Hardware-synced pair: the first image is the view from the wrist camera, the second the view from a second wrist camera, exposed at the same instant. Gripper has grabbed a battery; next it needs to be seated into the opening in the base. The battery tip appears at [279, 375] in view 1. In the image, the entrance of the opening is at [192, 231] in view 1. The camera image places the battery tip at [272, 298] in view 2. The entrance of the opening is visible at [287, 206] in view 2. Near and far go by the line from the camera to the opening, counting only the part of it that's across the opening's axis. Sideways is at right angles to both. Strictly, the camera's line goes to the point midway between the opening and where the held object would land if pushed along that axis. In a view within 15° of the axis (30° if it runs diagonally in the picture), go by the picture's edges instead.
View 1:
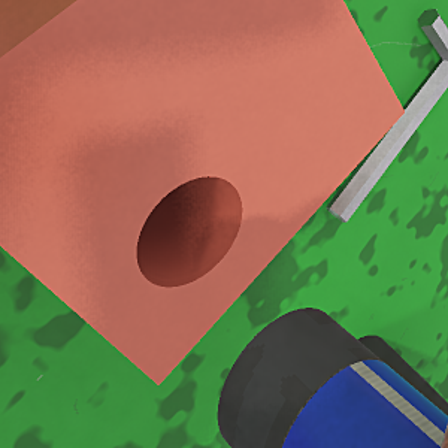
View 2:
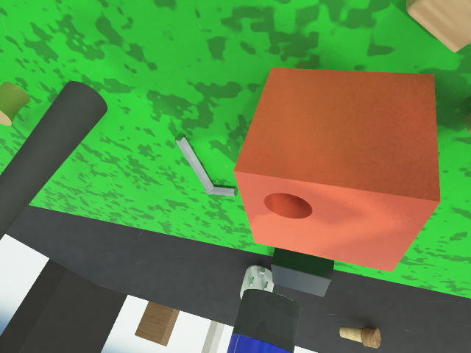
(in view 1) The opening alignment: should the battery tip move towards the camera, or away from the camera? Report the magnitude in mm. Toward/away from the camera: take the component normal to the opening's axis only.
3 mm away
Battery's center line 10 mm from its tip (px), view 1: [338, 434]
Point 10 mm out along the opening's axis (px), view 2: [280, 236]
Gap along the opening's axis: 28 mm
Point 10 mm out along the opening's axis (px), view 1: [231, 266]
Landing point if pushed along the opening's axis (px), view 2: [295, 200]
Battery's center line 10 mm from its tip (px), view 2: [262, 343]
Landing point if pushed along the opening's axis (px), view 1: [154, 250]
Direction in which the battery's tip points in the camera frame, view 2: [0.29, -0.81, 0.51]
